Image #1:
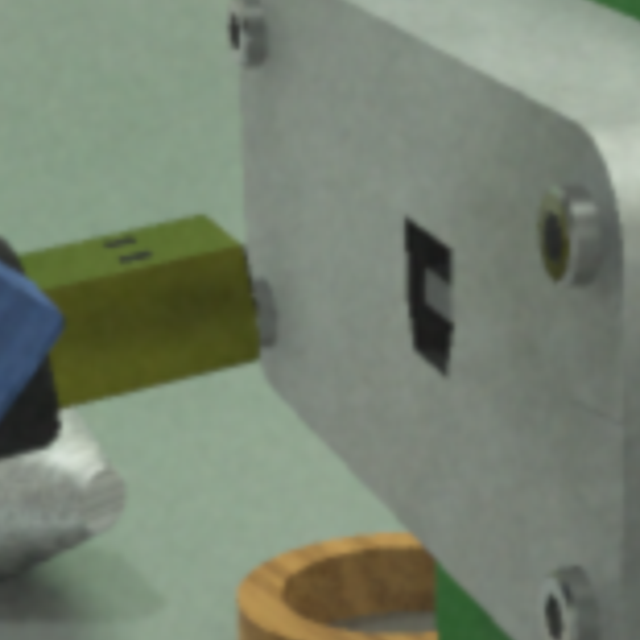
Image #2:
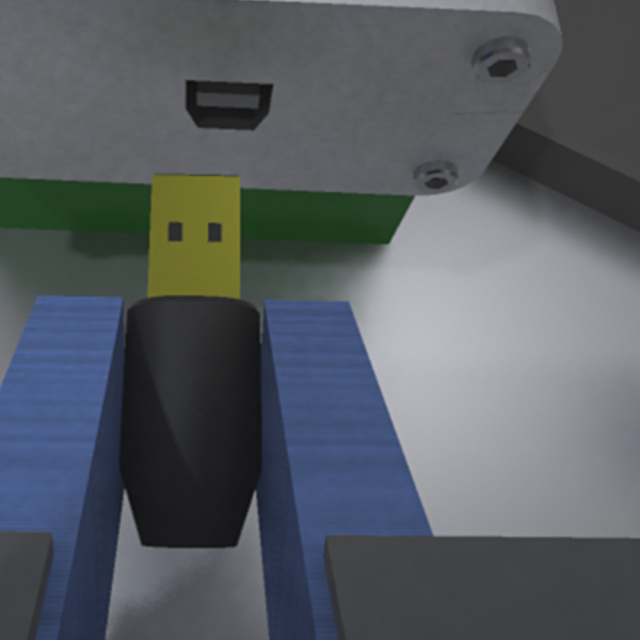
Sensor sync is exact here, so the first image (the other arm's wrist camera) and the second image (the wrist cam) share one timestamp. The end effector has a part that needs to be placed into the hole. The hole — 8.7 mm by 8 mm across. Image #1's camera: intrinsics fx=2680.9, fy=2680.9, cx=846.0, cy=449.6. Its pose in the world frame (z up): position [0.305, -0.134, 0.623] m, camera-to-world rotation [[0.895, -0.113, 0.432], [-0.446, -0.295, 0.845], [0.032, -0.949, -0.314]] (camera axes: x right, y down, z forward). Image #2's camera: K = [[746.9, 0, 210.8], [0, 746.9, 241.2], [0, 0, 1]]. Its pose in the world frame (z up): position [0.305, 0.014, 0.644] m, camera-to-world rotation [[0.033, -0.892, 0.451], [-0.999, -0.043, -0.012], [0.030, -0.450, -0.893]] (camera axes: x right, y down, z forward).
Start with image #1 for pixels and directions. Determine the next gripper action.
Swing the part's tail end 8° up in the image, pivoting on its tip. Move the part 2 mm down in the image and 3 mm toward the camera. Then push it straight in.
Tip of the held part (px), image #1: (237, 288)
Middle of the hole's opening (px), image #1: (429, 298)
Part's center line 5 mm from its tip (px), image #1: (152, 308)
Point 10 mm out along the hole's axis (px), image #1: (259, 314)
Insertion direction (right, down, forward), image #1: [0.89, -0.11, 0.43]
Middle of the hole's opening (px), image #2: (227, 106)
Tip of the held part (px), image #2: (195, 188)
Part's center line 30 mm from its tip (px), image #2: (189, 522)
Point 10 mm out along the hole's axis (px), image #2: (225, 189)
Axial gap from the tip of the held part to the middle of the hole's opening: 11 mm
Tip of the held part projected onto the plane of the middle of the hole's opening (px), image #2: (200, 100)
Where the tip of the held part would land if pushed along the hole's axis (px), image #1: (413, 272)

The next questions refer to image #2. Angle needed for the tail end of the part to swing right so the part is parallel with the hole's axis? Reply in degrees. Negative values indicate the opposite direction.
-1

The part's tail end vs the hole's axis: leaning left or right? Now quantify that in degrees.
Right, 1°
